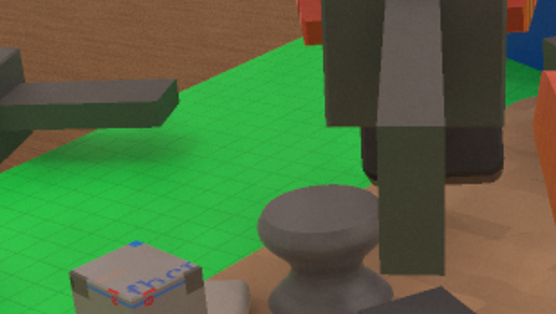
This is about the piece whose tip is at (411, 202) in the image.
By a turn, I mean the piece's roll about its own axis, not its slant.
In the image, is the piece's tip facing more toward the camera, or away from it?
toward
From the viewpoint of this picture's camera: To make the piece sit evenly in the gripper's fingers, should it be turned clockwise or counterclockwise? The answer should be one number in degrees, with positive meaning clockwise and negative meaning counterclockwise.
-3
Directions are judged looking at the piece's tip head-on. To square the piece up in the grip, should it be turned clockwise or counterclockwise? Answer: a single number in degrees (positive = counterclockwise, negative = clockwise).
3
